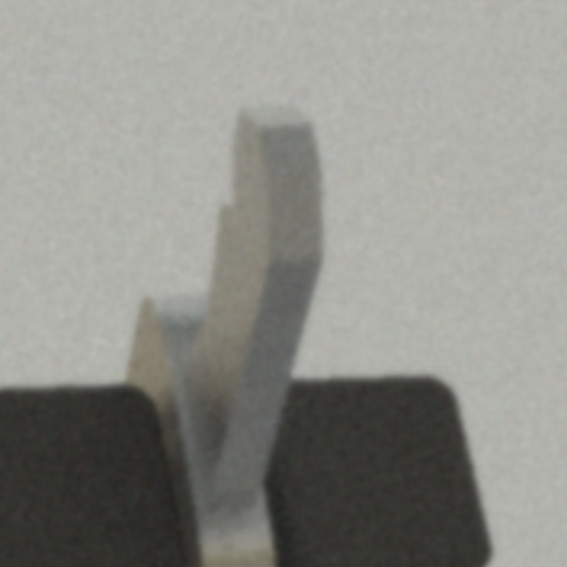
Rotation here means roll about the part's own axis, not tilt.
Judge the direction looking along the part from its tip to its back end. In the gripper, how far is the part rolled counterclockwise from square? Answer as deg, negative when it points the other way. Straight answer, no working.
-1
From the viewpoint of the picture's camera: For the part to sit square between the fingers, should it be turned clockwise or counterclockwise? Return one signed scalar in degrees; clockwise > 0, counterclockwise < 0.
-1
